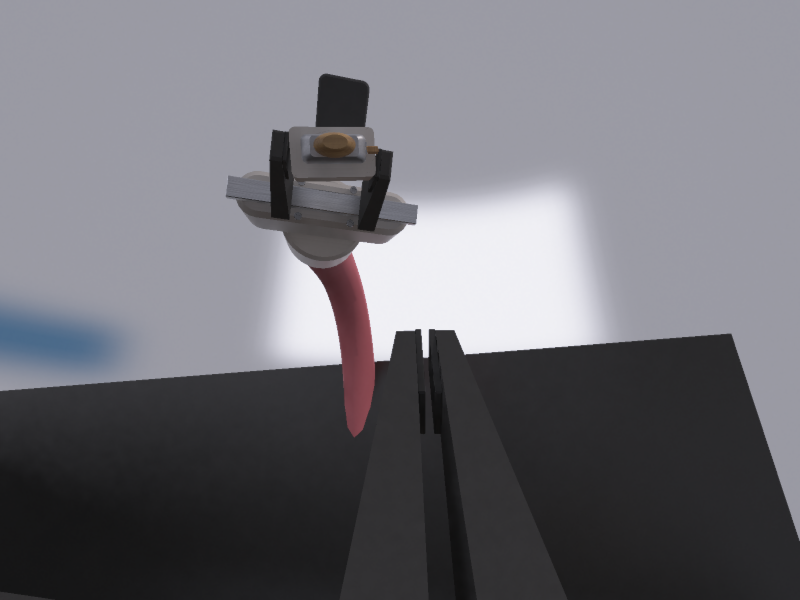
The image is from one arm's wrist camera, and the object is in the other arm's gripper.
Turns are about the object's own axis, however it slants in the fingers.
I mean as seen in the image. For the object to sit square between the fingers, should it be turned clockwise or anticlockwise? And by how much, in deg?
Clockwise, 10.2 degrees
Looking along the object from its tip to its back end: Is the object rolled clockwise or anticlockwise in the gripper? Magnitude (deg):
Anticlockwise, 10.2 degrees
